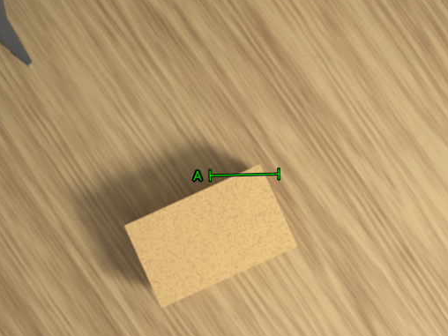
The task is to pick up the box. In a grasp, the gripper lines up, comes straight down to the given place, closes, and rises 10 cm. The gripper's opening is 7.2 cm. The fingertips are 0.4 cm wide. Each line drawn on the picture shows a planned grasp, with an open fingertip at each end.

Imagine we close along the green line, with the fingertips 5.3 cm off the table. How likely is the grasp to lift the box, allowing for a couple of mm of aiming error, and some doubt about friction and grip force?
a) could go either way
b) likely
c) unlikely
c
